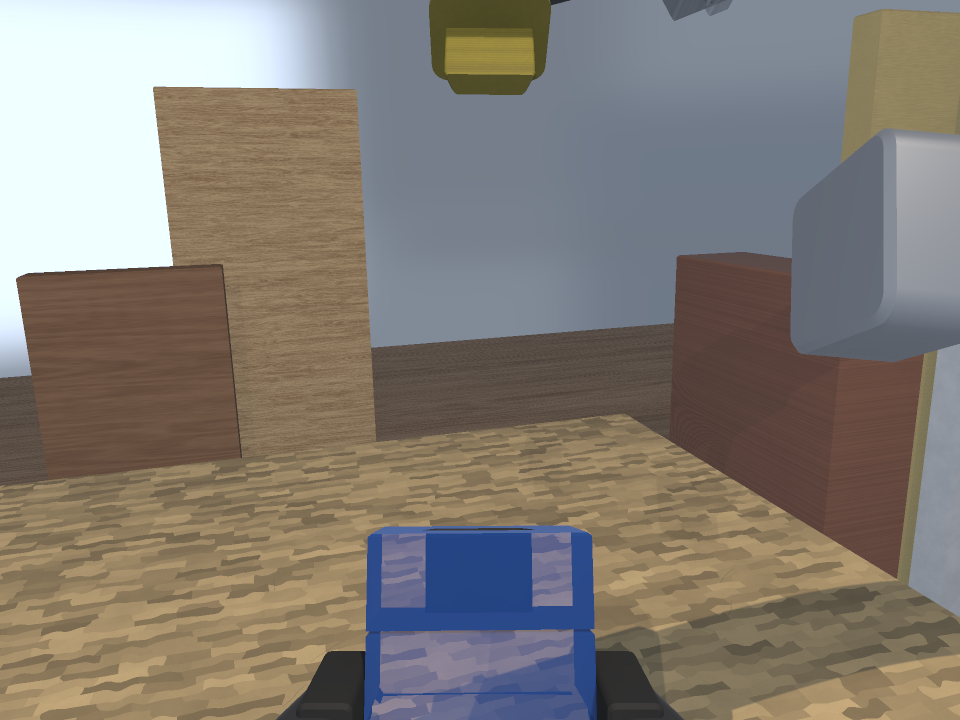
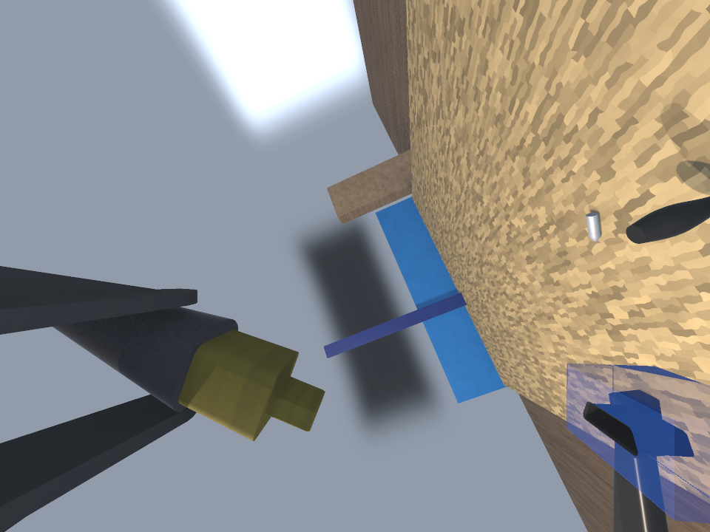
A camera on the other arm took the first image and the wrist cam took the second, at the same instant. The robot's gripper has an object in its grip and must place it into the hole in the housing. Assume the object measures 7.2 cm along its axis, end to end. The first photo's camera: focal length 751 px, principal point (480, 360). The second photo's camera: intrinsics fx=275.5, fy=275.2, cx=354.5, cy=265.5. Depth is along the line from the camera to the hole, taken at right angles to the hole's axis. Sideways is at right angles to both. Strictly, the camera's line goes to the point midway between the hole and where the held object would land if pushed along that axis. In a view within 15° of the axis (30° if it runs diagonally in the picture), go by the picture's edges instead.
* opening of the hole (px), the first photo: (478, 529)
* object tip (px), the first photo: (489, 84)
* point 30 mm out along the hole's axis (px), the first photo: (477, 321)
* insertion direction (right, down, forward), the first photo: [0.00, 0.99, -0.17]
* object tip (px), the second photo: (318, 408)
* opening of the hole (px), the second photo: (607, 424)
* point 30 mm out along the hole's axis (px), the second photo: (475, 417)
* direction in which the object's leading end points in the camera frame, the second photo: [0.93, 0.35, -0.07]
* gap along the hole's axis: 68.6 mm
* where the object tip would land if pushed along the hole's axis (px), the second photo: (614, 423)
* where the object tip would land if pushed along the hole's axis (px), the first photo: (492, 528)
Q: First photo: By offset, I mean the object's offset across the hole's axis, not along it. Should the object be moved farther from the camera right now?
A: No
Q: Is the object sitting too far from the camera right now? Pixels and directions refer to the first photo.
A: Yes
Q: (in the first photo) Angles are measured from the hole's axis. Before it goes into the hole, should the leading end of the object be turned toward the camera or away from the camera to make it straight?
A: away
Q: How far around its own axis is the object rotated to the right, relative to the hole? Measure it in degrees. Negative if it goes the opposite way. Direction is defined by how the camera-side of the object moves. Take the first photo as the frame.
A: -1
